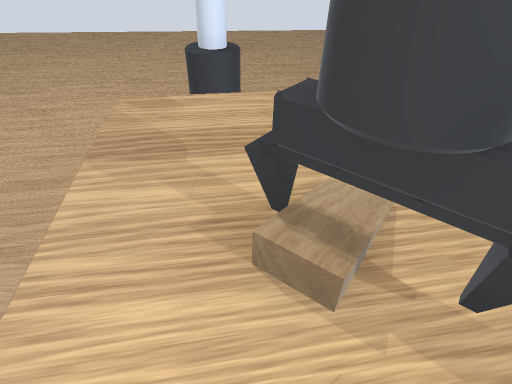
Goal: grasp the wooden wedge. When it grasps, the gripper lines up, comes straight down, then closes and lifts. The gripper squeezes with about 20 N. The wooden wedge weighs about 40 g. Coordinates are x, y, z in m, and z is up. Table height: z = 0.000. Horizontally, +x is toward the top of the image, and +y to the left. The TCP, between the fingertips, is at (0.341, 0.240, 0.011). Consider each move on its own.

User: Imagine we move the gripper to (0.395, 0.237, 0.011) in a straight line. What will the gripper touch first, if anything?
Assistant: Nothing

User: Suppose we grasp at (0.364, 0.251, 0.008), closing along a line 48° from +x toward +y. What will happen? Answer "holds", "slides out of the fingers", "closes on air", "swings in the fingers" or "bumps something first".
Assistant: holds

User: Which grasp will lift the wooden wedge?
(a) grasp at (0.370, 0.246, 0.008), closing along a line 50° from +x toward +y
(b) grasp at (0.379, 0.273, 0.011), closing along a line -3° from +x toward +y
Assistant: (a)
